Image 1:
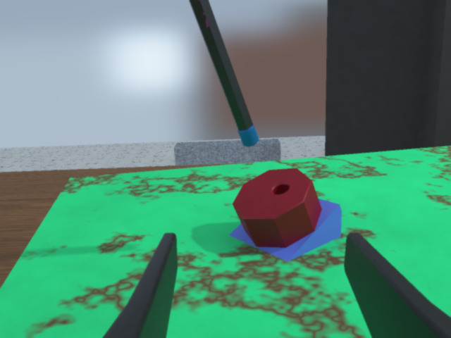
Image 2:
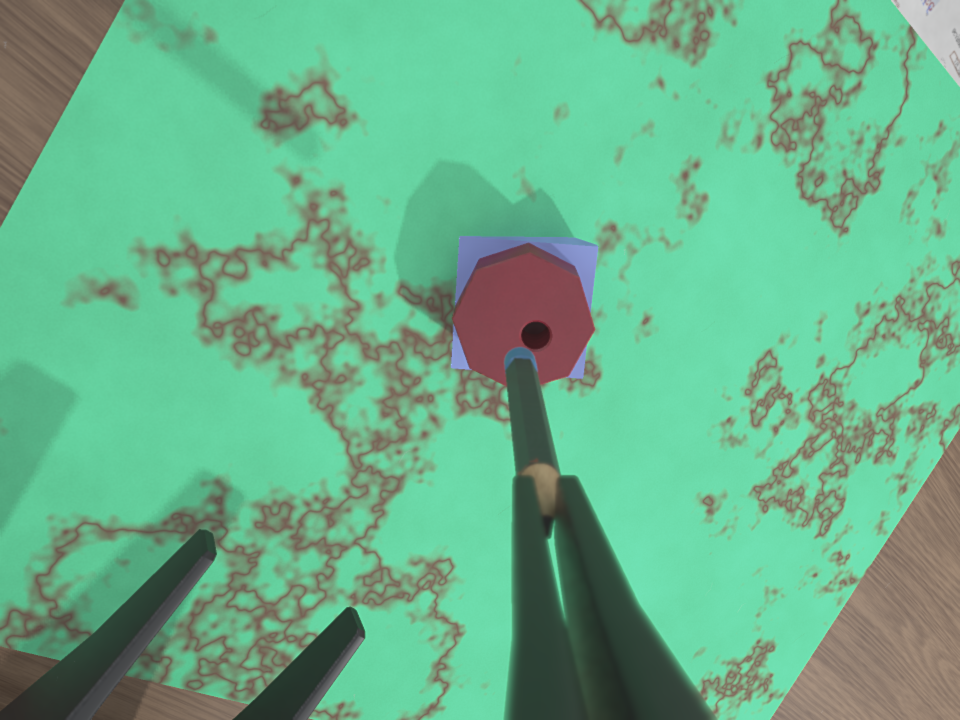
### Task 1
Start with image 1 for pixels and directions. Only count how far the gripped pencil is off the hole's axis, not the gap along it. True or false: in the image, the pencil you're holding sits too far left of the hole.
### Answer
True

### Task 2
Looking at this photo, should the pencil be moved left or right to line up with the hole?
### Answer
It should be moved right.

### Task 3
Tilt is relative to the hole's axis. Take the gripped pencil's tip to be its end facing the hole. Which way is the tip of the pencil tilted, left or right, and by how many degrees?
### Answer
Left, 2 degrees

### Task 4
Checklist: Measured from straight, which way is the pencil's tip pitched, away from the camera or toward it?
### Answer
The tip is pitched 2° toward the camera.

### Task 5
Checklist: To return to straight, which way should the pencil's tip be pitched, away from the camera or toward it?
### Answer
The tip should be pitched 2° away from the camera.

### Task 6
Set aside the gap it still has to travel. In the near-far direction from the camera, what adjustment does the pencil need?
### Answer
Move it farther from the camera.

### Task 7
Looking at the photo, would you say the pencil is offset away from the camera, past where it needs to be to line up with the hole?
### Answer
No

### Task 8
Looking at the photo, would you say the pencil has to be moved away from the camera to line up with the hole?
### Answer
Yes
